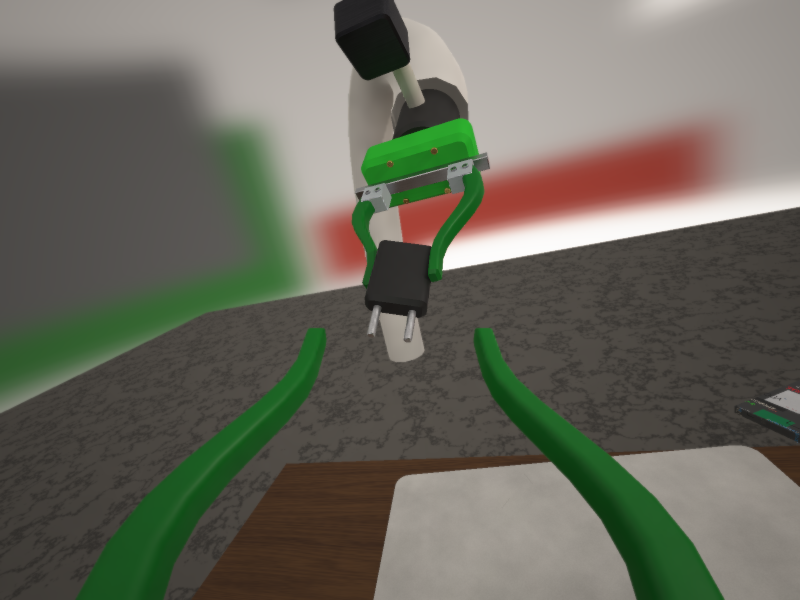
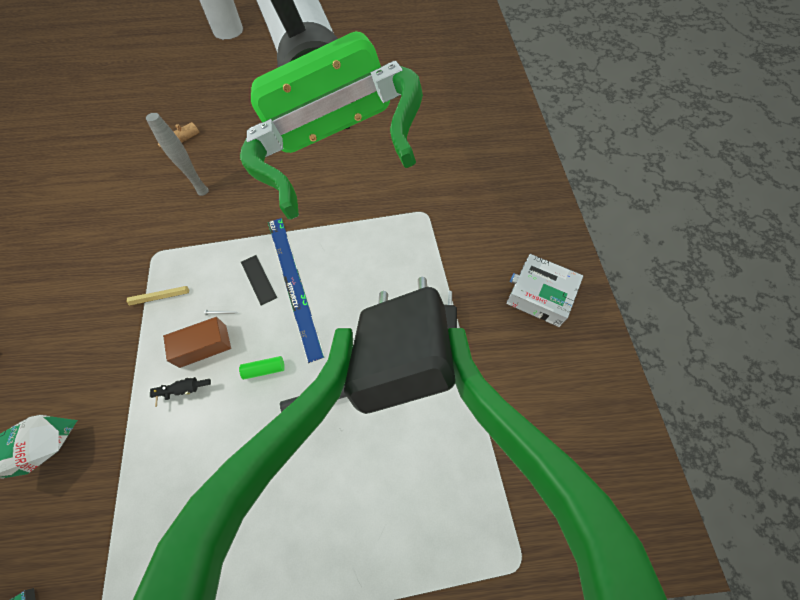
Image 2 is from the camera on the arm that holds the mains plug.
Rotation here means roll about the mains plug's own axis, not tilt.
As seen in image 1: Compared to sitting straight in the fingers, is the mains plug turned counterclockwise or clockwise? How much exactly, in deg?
Clockwise, 23°

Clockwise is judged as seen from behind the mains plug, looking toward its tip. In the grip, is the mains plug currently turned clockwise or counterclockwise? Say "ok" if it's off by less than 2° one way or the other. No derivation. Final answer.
Counterclockwise

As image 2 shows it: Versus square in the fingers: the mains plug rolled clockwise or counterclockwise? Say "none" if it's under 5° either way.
Counterclockwise

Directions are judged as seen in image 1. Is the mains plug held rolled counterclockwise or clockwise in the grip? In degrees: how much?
Clockwise, 23°
